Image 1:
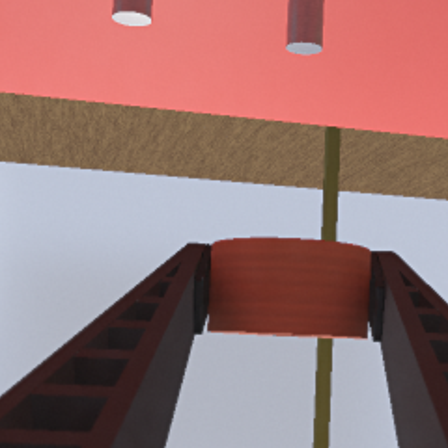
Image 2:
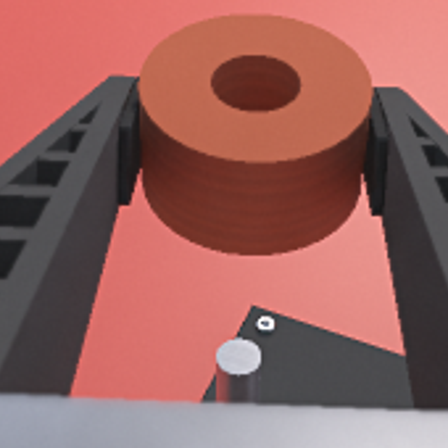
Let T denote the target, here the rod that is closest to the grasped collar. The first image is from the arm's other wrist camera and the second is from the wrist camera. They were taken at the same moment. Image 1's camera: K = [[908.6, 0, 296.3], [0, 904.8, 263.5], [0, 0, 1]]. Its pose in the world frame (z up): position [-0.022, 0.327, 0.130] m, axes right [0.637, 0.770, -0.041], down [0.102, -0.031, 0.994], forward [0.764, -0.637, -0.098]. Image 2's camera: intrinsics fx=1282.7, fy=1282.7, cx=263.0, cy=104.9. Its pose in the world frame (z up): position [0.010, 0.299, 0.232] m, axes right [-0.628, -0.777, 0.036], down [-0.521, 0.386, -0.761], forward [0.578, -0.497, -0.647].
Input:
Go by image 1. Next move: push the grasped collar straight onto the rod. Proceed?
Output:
Yes. It's lined up and straight, so push it straight on.
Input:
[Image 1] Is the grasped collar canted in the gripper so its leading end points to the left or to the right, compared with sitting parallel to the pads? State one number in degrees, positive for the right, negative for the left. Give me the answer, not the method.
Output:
0.1
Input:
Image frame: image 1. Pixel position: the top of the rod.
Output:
(304, 48)
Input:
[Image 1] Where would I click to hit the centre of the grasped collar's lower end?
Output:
(291, 247)
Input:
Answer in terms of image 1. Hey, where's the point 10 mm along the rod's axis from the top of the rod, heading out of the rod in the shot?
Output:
(302, 98)
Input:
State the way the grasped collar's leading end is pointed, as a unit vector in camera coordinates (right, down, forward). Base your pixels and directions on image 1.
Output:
[0.04, -0.99, 0.09]
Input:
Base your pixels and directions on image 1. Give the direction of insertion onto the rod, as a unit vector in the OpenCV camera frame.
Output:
[0.04, -0.99, 0.10]
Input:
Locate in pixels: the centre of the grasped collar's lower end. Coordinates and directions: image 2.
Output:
(251, 176)
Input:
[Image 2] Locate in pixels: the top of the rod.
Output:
(238, 356)
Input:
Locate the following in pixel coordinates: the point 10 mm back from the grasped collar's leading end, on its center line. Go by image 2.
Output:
(254, 121)
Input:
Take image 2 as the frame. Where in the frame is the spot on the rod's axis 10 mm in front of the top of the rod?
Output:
(240, 314)
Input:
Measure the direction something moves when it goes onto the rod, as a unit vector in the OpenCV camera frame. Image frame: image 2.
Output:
[-0.04, 0.76, 0.65]
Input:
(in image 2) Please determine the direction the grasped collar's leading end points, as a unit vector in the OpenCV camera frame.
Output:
[-0.04, 0.76, 0.64]
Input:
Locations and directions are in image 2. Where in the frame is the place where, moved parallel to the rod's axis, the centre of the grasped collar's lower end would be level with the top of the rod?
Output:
(244, 357)
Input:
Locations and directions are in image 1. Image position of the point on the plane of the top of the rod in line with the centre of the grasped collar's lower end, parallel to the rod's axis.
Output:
(299, 48)
